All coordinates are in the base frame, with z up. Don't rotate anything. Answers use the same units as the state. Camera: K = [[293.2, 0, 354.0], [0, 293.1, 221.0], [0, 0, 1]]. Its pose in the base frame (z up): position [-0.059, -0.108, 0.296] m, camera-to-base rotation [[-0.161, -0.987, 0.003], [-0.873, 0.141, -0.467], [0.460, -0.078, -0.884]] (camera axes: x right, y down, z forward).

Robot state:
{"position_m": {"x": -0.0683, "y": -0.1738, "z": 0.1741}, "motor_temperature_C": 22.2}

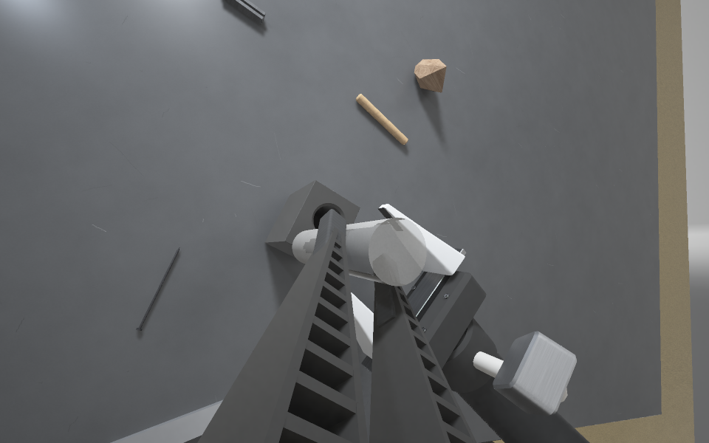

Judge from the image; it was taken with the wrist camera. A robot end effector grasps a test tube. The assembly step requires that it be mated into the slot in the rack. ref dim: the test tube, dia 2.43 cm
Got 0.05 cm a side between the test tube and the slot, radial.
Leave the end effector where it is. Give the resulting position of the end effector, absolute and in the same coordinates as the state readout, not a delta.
{"x": -0.0683, "y": -0.1738, "z": 0.1741}
